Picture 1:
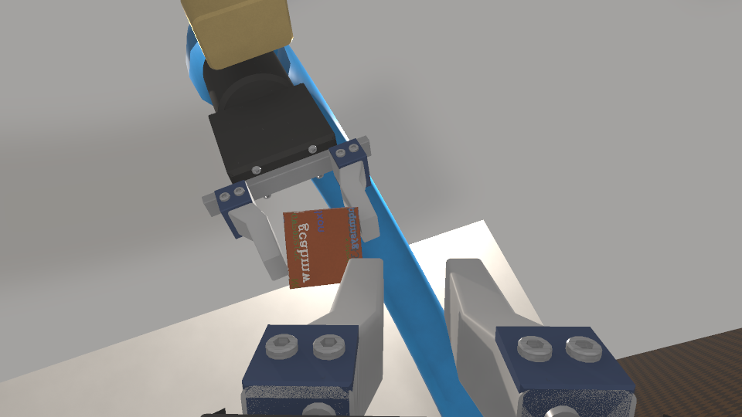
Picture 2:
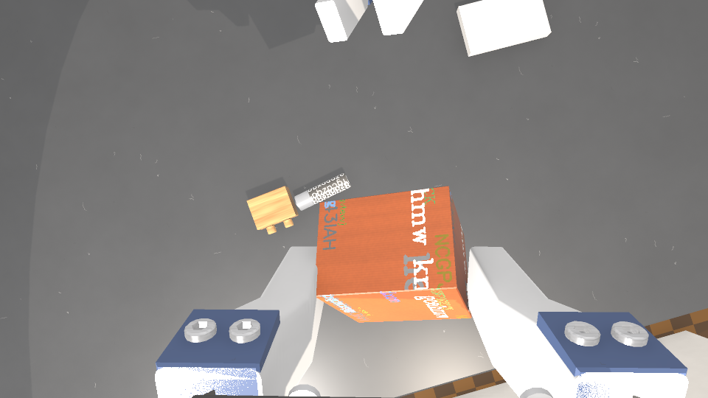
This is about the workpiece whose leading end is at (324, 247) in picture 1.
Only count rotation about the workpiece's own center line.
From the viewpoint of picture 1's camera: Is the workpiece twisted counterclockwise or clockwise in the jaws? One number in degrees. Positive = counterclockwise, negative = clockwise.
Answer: -17
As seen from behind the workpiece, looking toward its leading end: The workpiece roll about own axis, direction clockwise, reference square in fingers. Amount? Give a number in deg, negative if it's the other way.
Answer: -17
